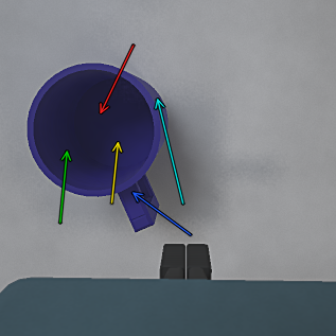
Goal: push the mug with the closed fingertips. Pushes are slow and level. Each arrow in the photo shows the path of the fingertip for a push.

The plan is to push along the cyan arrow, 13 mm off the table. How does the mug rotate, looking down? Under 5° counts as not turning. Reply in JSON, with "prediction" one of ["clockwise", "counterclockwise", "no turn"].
{"prediction": "counterclockwise"}
